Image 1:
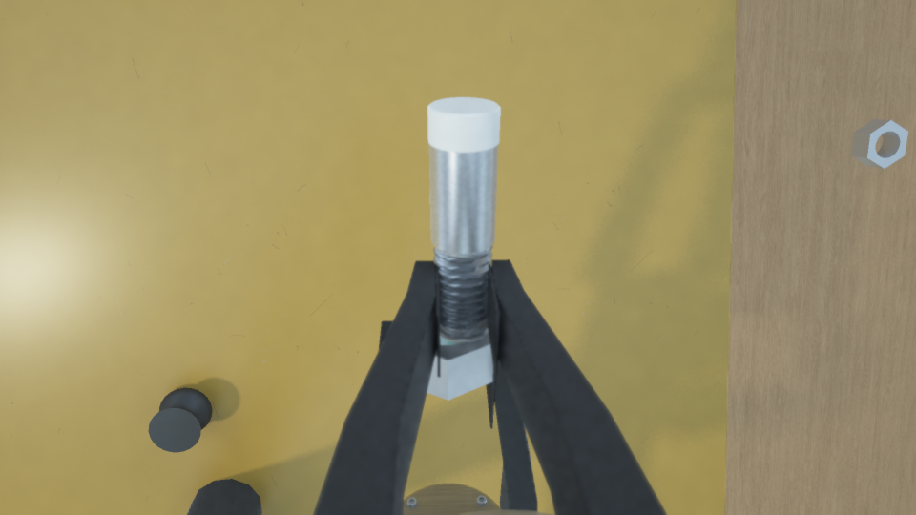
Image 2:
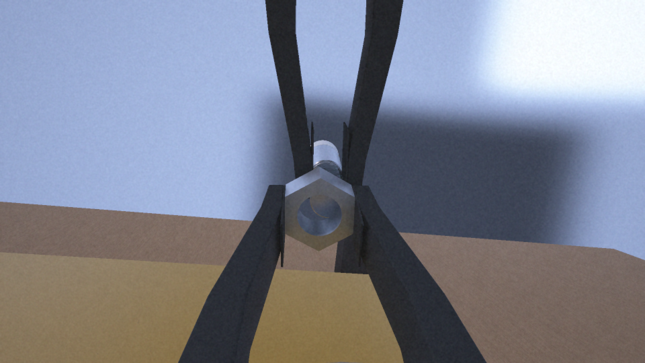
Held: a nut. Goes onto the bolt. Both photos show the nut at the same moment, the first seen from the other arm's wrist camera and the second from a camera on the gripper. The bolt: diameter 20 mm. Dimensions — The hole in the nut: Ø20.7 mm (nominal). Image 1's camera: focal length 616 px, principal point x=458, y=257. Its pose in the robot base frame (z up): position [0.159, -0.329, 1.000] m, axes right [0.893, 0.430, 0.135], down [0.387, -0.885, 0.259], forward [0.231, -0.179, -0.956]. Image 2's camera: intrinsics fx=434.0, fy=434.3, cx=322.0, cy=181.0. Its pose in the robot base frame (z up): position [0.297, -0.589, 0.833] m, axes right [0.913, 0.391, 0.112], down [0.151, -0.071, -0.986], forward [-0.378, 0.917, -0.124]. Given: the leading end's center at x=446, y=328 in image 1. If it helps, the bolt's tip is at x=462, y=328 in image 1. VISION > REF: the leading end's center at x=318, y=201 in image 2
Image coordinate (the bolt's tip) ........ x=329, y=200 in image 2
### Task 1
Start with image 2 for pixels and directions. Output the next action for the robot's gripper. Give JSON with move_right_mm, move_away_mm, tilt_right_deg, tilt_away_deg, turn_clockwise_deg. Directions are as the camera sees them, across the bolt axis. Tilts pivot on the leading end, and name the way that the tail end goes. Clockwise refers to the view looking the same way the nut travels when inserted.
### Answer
{"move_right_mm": 5.5, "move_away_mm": 0.4, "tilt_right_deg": 0, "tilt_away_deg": 0, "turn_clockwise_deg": 0}
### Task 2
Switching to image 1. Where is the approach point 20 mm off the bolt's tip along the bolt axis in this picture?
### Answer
x=461, y=373
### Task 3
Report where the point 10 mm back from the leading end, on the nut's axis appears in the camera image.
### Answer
x=446, y=351
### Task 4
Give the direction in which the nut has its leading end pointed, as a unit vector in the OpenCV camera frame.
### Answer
[0.00, -0.89, -0.46]
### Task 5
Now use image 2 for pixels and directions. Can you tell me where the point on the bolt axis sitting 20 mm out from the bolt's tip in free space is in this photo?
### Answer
x=331, y=217
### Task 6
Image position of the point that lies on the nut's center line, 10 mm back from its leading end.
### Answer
x=319, y=209
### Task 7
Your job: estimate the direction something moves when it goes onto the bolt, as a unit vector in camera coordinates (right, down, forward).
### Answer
[-0.04, -0.34, 0.94]
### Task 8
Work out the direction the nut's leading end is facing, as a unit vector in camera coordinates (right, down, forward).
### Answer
[-0.04, -0.34, 0.94]
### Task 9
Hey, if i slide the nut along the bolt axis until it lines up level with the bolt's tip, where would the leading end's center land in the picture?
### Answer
x=318, y=201
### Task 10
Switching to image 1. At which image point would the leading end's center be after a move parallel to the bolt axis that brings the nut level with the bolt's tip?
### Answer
x=446, y=327
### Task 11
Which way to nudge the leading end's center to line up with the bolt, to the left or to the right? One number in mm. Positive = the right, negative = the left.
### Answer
5.5
